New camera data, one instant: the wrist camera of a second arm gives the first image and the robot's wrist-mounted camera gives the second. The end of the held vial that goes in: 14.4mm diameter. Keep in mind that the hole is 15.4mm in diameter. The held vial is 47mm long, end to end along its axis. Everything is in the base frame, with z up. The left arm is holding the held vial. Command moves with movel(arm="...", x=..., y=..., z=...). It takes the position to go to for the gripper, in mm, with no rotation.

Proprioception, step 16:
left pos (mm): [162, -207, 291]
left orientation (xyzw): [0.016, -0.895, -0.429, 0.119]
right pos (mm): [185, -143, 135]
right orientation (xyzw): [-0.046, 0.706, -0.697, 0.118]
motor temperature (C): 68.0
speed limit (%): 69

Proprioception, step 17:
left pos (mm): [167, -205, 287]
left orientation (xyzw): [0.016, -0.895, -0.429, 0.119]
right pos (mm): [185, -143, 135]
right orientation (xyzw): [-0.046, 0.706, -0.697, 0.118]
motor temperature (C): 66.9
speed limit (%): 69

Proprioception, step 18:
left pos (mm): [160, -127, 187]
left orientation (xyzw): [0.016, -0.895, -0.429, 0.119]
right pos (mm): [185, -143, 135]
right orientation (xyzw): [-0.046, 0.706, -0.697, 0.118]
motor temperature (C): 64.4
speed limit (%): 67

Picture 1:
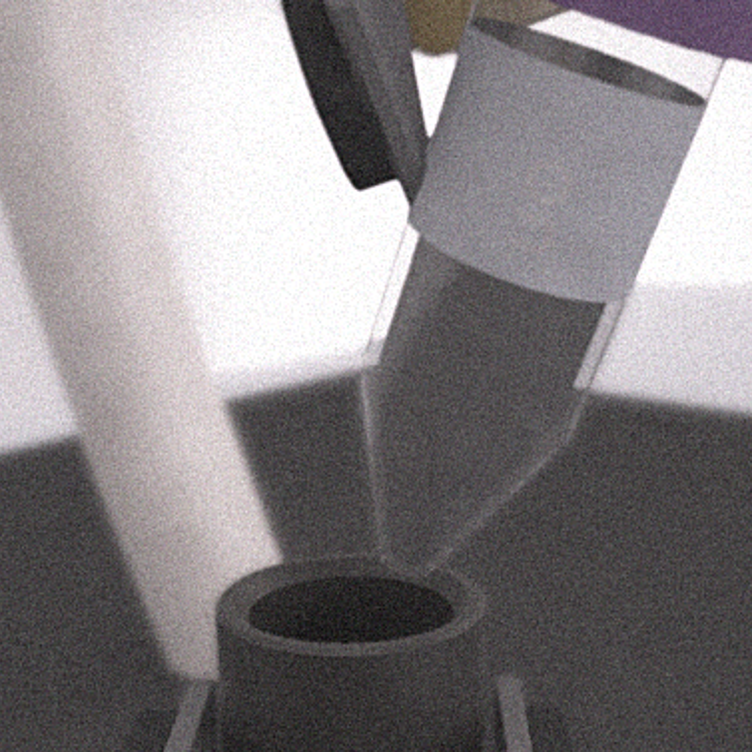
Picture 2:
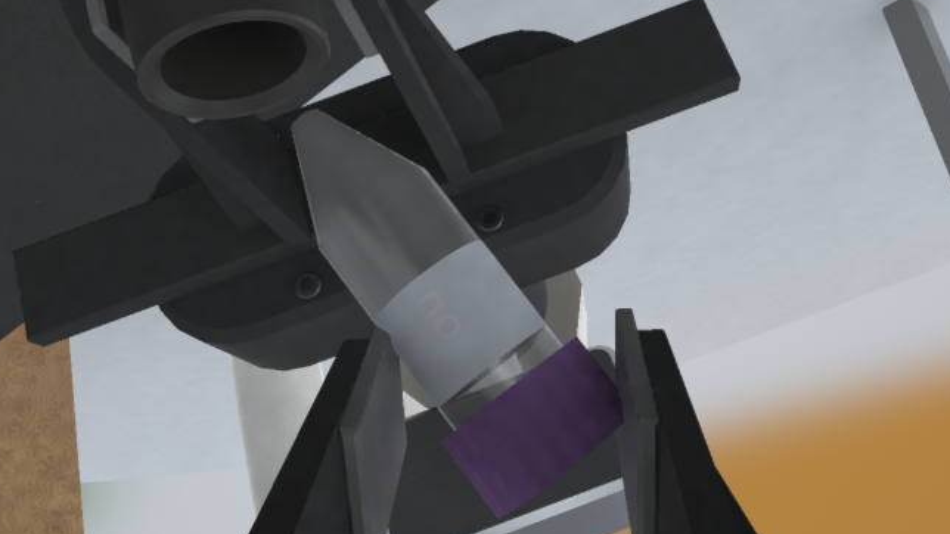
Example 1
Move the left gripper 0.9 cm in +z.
movel(arm="left", x=160, y=-127, z=196)
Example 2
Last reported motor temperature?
64.4 C
